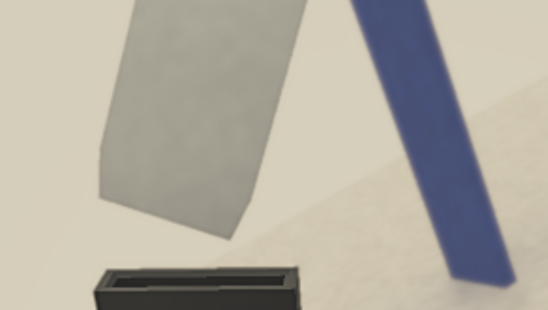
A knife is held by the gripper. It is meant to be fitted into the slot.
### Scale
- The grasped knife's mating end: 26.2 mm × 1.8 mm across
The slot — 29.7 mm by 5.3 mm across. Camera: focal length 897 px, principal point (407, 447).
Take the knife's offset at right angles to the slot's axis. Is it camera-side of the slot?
No.
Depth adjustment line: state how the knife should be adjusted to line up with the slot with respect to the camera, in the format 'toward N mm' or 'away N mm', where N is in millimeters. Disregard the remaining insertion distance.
toward 5.1 mm
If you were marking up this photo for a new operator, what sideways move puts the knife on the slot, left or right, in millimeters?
Right, 4.3 mm
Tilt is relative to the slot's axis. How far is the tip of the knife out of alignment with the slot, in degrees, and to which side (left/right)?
22.5 degrees, left
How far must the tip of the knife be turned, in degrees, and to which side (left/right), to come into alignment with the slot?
22.5 degrees, right
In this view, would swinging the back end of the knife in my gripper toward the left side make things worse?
No
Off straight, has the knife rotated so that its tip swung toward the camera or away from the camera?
Toward the camera
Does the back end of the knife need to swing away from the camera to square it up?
No
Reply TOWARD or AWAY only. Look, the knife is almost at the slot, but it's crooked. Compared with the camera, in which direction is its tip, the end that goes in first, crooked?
TOWARD
